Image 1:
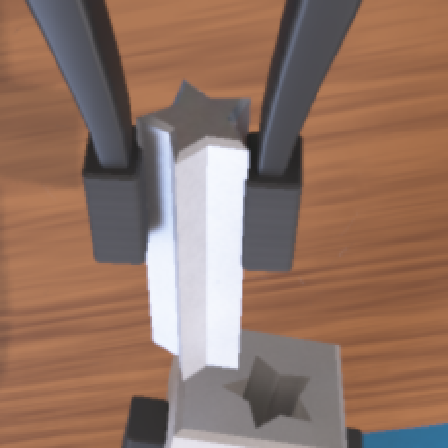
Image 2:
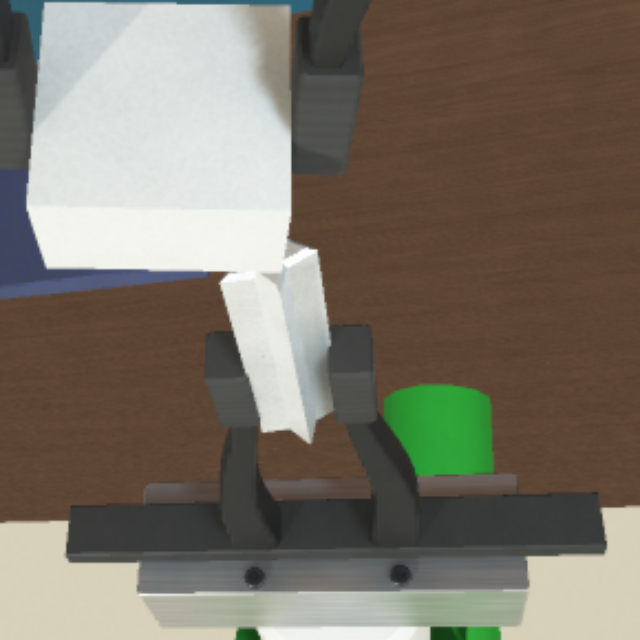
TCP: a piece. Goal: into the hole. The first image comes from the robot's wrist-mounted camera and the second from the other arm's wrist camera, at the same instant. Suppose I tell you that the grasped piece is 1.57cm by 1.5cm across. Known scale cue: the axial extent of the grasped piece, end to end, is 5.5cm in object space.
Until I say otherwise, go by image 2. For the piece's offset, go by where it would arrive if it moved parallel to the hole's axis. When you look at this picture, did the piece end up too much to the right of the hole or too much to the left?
right

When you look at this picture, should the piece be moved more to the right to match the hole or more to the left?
left

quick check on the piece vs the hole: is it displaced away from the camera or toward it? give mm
toward the camera, 4 mm

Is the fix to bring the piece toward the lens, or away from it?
Away from the lens, 4 mm.

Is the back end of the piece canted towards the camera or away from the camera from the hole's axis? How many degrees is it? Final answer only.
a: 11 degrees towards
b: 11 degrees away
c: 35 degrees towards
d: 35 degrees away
a

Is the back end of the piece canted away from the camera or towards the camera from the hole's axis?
towards

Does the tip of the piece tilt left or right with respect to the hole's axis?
left

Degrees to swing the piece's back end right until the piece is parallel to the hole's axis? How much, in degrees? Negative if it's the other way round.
-10
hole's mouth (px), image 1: (271, 393)
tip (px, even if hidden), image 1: (200, 346)
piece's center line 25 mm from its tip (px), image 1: (199, 258)
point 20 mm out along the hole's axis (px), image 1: (297, 320)
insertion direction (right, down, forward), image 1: [-0.22, 0.66, 0.72]
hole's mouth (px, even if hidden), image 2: (156, 189)
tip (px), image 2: (263, 251)
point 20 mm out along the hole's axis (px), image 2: (160, 246)
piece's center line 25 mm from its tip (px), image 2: (280, 332)
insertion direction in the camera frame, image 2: [-0.01, -0.37, -0.93]
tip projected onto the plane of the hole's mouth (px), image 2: (267, 213)
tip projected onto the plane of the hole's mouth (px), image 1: (187, 394)

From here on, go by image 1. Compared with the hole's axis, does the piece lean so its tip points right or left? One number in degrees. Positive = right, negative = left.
+7

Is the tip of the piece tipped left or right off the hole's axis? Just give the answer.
right
